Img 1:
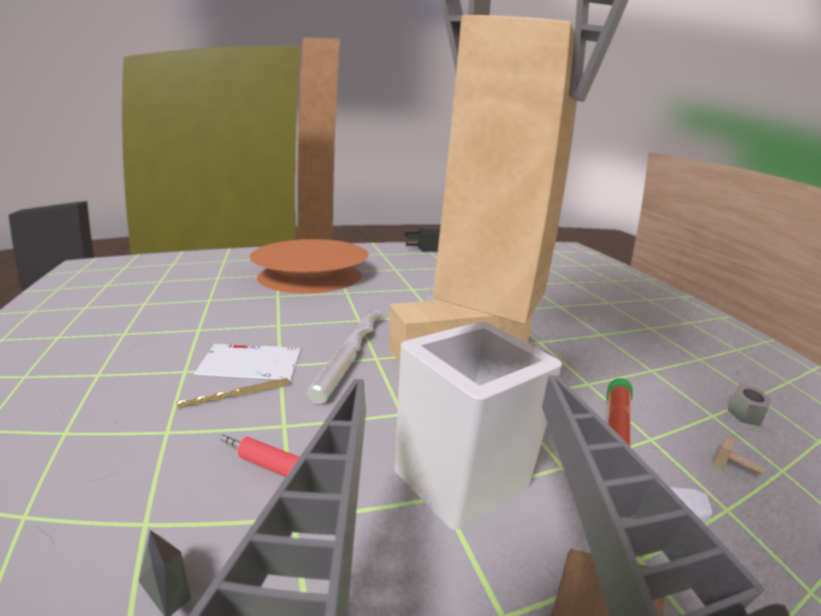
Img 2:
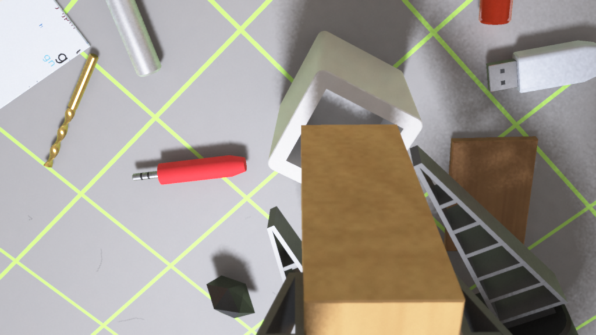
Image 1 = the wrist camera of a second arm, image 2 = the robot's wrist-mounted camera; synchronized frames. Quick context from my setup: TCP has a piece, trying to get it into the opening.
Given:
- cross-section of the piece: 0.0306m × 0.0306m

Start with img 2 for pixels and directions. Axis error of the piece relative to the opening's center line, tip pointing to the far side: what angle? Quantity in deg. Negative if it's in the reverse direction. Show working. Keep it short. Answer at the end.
If it were straight, the piece would be seen about 25° from end-on
It's seen about 27° from end-on
Its rear end leans 27 - 25 = 2° to the far side, so its tip points to the near side
Final answer: -2

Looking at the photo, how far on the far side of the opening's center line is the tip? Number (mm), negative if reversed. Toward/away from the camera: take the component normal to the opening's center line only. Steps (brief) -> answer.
Img 2: tip at (347, 166), opening at (343, 145)
Img 1: tip at (492, 296), opening at (481, 353)
Let g be the gap along the axis, d the offset away from img 2's camera, and s the offset to the right in img 2
s ≈ 0.8 mm
In img 2 it looks 7.3 mm out along the axis: 0.39 g + 0.92 d = 7.3
In img 1 it looks 19.5 mm out along the axis: 0.89 g - 0.45 d - 0.08 s = 19.5
Solving: g = 21.4 mm, d = -1.1 mm
Final answer: -1.1

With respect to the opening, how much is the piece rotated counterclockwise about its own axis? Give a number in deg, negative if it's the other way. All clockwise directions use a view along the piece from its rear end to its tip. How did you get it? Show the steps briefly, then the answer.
Across its tip, its midline runs from (302, 167) to (392, 166)
Matched to the opening, that would run from (307, 148) to (386, 185)
So it's rolled about 28° counterclockwise
Final answer: +28
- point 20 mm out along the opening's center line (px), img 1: (489, 300)
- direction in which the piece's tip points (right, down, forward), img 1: [-0.08, 0.91, 0.41]
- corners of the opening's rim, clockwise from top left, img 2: (326, 88), (403, 128), (359, 196), (285, 160)
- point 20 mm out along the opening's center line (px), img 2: (345, 168)
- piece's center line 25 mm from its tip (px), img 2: (353, 205)
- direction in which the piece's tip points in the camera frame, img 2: [0.00, -0.45, 0.89]
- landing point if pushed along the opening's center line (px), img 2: (345, 141)
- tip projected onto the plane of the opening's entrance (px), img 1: (484, 352)
